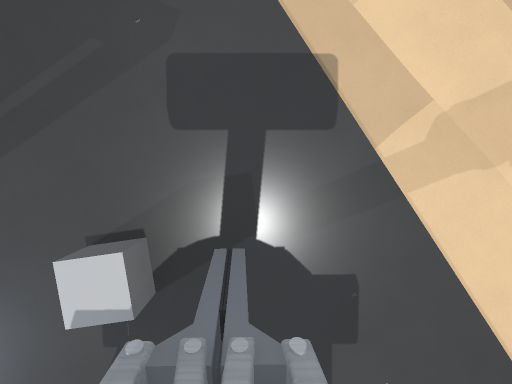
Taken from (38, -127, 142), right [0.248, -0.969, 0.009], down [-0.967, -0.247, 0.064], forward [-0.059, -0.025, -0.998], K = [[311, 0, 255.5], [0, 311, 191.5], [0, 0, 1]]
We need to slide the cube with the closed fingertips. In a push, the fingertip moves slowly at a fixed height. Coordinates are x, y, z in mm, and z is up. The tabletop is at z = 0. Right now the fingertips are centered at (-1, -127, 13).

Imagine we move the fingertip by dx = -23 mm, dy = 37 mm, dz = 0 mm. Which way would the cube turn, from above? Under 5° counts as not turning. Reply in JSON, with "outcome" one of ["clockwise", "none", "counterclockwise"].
{"outcome": "clockwise"}
